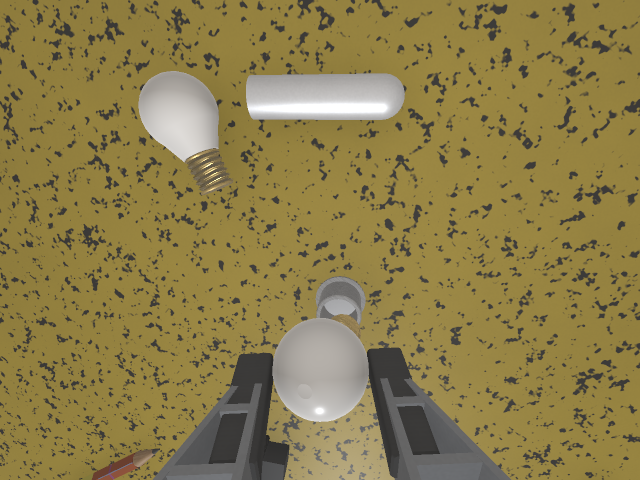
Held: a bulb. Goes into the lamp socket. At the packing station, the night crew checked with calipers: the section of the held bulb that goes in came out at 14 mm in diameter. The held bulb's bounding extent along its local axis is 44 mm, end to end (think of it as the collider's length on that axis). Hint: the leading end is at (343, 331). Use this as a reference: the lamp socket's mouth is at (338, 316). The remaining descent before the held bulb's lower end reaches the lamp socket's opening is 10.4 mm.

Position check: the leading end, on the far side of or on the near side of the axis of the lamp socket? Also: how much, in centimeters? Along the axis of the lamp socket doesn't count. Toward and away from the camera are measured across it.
0.04 cm to the far side

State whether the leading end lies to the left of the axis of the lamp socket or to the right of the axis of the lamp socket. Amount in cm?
0.25 cm right

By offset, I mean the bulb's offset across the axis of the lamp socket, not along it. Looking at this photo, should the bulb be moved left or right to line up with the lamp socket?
It should be moved left.

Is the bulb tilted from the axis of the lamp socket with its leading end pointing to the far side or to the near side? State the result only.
Far side

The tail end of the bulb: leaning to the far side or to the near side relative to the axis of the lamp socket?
Near side
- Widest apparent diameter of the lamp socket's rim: 38 px
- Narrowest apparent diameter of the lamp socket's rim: 33 px
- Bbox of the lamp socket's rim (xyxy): [320, 299, 357, 332]
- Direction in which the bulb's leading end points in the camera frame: [0.30, -0.07, 0.95]
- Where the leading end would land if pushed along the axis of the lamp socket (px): (344, 317)
